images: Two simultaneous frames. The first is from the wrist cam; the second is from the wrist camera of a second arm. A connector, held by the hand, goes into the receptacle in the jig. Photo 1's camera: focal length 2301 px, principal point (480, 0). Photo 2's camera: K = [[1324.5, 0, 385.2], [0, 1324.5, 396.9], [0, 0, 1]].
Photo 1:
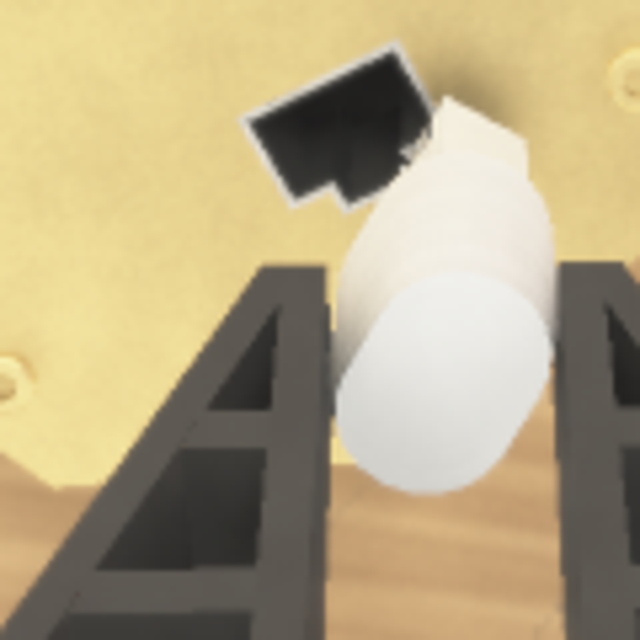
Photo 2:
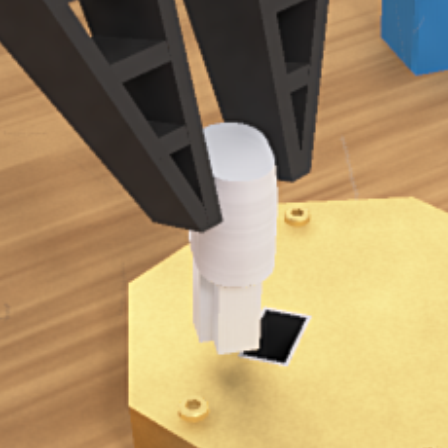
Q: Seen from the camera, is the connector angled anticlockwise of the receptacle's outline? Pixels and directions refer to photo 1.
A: Yes
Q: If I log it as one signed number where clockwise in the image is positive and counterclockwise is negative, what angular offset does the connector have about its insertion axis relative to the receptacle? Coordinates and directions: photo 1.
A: -33°
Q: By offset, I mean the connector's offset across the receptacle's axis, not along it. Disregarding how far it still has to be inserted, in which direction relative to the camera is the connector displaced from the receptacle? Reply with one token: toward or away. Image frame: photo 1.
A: away
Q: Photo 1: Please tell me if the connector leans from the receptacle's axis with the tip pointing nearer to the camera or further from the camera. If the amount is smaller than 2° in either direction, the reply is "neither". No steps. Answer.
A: Further
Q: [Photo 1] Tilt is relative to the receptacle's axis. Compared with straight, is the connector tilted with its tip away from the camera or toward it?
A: It's tilted with its tip away from the camera.
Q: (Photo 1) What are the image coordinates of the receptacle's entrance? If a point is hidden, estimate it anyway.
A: (343, 125)
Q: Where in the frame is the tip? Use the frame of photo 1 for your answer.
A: (445, 183)
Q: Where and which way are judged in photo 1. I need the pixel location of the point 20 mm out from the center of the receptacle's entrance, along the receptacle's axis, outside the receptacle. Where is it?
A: (331, 244)
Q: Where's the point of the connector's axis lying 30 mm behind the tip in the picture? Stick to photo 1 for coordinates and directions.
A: (443, 355)
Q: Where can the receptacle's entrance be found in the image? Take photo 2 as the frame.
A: (275, 336)
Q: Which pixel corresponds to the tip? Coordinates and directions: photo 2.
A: (230, 328)
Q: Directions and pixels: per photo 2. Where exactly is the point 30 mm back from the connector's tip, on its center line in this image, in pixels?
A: (233, 175)
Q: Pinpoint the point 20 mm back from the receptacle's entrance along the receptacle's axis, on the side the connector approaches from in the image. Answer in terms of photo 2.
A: (273, 236)
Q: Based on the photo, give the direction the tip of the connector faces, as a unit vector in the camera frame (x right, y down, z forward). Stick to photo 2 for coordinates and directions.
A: [-0.10, 0.70, 0.71]
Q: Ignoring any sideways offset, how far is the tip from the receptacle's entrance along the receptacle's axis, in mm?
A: 4.5 mm
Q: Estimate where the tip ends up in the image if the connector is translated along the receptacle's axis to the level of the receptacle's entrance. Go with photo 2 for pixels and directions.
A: (231, 349)
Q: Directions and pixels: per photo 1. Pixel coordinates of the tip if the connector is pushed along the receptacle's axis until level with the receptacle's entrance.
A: (445, 158)
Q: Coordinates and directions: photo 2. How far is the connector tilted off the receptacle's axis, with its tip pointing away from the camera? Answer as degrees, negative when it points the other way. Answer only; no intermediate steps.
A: 3
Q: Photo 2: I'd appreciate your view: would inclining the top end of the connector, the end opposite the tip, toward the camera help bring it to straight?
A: No
